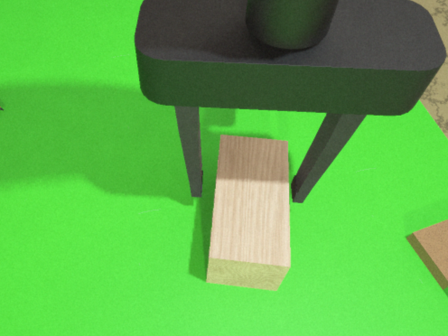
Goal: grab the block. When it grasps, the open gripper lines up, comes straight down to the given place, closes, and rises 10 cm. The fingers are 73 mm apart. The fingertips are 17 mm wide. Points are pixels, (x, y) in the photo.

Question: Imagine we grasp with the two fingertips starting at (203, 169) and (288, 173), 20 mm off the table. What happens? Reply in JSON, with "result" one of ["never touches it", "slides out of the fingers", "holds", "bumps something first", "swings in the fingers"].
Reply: {"result": "holds"}
